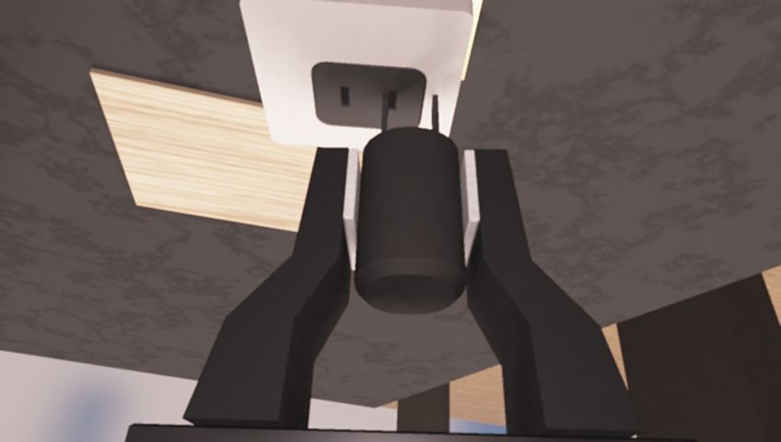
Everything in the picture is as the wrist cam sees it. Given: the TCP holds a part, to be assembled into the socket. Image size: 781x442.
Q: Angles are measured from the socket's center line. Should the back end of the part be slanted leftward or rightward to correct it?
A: It should be slanted leftward.
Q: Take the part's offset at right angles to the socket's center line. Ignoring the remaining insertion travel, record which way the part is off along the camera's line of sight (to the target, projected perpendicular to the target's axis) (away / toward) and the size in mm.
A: Toward, 3.1 mm
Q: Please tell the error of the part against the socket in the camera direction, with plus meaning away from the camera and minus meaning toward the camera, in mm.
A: -3.1 mm
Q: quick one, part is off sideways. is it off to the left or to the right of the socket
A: to the right
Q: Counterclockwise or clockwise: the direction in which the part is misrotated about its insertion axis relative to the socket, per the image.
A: counterclockwise
